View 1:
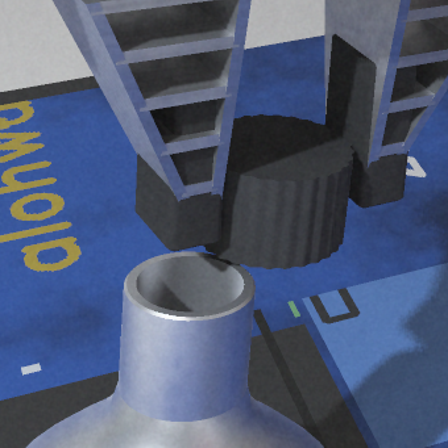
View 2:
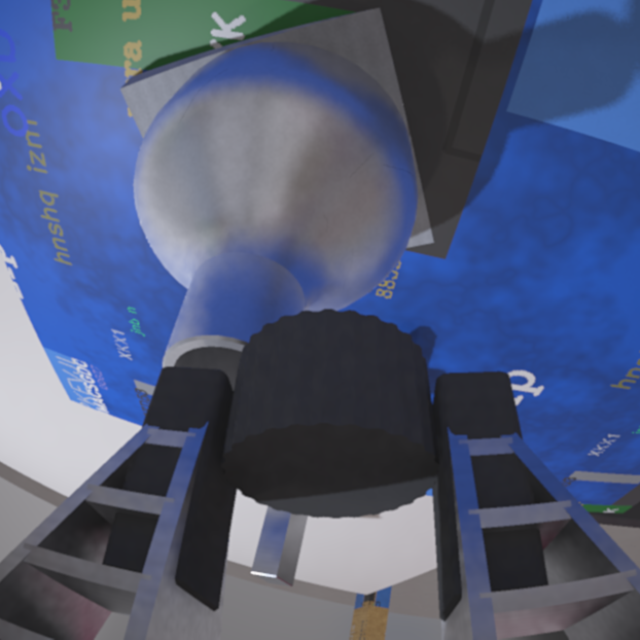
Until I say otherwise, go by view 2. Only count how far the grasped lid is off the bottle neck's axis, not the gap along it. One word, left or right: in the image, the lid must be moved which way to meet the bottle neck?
left
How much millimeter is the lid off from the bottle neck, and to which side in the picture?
15.8 mm to the right
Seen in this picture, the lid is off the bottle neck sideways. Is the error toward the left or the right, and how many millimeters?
Toward the right, 15.8 mm
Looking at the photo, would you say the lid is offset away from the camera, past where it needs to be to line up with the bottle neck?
No
